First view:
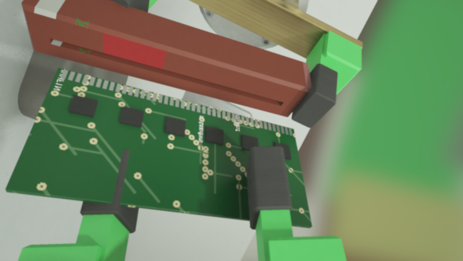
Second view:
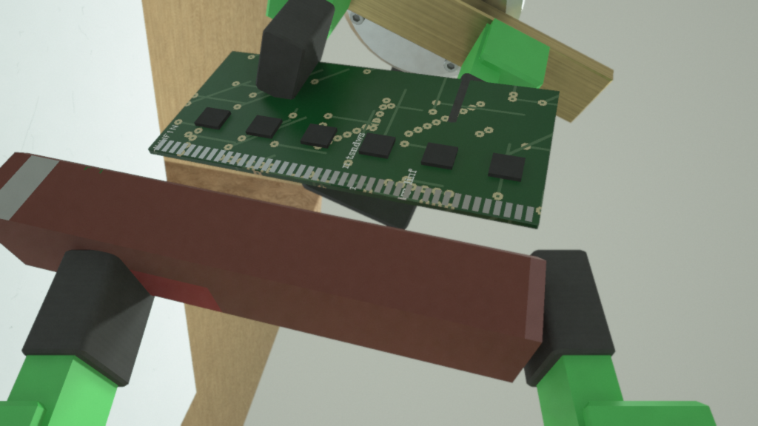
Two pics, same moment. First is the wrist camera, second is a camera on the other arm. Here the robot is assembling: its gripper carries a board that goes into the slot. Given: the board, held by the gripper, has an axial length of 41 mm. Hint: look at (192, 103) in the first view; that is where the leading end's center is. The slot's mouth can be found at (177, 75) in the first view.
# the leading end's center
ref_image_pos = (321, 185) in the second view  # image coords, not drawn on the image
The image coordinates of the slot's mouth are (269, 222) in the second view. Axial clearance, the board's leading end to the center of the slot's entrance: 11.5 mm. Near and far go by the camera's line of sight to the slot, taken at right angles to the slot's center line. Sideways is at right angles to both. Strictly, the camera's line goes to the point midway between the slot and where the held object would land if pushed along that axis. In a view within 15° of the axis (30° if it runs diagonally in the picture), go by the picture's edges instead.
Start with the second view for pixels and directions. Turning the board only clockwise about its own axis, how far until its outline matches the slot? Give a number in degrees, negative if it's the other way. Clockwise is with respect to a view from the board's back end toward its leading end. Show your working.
Across its leading end, its midline runs from (156, 153) to (526, 225)
Matched to the slot, that would run from (149, 141) to (522, 237)
So it's rolled about 5° clockwise
So: -5
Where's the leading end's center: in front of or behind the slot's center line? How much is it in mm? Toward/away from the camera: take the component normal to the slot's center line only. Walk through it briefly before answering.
The second view: leading end at (321, 185), slot at (269, 222)
The first view: leading end at (192, 103), slot at (177, 75)
Let g be the gap along the axis, d the offset away from the second view's camera, and s the offset to the right in the second view
s ≈ 6.7 mm
In the second view it looks 11.5 mm out along the axis: 0.87 g - 0.49 d + 0.02 s = 11.5
In the first view it looks 7.3 mm across the axis (right is positive): -0.32 d + 0.95 s = 7.3
Solving: g = 11.4 mm, d = -2.9 mm
So: 2.9 mm in front
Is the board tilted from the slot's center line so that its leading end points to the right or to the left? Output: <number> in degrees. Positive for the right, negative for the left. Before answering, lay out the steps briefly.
Leading end at (321, 185)
30 mm back along its center line: (367, 97)
If it were straight, that would be at (359, 94)
The difference has a component of 9.0 px to the right
At about 4.09 px/mm, that's 9.0 / 4.09 = 2.2 mm
Its back end leans asin(2.2 / 30) = 4° that way, so its leading end points to the left
So: -4
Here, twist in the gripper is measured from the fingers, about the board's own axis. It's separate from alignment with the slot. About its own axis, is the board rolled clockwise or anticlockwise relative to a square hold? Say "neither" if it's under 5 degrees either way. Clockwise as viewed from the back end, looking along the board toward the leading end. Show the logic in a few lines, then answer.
Across its leading end, its midline runs from (156, 153) to (526, 225)
Square in the fingers, that would run from (134, 96) to (497, 269)
So it's rolled about 24° clockwise
So: clockwise
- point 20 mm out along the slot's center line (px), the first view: (169, 117)
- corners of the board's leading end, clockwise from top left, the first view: (66, 69), (289, 127), (287, 129), (65, 72)
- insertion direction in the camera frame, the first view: [0.04, -0.82, 0.58]
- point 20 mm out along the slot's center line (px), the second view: (302, 151)
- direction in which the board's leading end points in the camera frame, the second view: [-0.31, 0.76, -0.58]
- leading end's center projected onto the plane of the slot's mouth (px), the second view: (303, 229)
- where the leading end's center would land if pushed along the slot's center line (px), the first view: (196, 81)
